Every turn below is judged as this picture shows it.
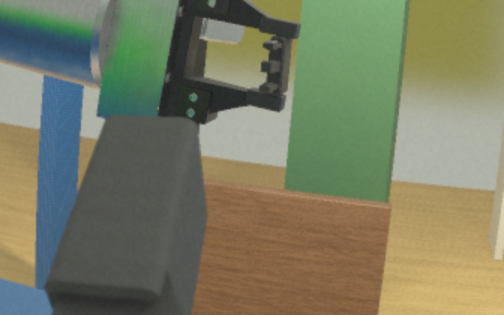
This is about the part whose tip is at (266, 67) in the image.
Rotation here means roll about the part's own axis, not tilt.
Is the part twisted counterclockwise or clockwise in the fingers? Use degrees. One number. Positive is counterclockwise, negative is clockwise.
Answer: 7

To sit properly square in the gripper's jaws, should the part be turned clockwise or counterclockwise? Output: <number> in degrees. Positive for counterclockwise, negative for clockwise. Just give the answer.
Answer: -7
